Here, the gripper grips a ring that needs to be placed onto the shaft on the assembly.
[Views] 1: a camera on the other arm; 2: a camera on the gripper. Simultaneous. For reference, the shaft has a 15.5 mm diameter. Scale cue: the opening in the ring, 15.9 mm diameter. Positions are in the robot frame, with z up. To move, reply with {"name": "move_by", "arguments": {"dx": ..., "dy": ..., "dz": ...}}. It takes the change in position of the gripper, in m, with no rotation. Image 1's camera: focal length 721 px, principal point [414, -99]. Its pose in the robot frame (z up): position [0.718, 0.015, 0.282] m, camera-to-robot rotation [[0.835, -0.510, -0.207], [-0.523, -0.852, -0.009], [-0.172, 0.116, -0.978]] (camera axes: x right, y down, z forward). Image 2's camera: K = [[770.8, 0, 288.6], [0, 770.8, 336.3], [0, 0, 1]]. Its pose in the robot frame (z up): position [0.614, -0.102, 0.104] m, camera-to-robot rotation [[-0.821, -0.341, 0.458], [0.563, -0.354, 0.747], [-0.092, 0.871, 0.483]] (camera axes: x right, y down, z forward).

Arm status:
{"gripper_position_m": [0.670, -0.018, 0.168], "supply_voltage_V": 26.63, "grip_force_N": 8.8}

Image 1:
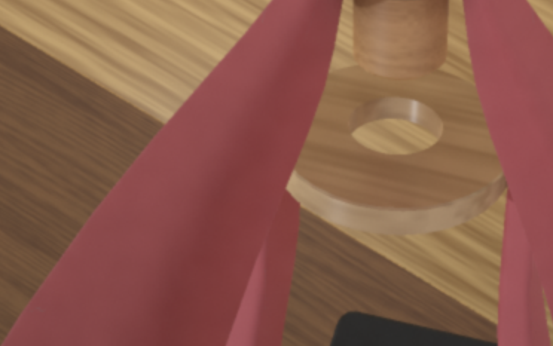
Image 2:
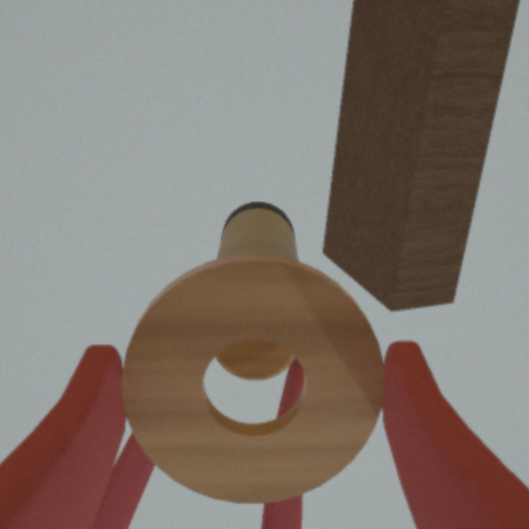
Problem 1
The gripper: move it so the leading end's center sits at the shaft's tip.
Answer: {"name": "move_by", "arguments": {"dx": 0.007, "dy": 0.009, "dz": 0.000}}
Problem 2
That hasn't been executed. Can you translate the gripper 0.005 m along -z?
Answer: {"name": "move_by", "arguments": {"dx": 0.000, "dy": 0.000, "dz": -0.005}}
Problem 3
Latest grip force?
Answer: 8.8 N
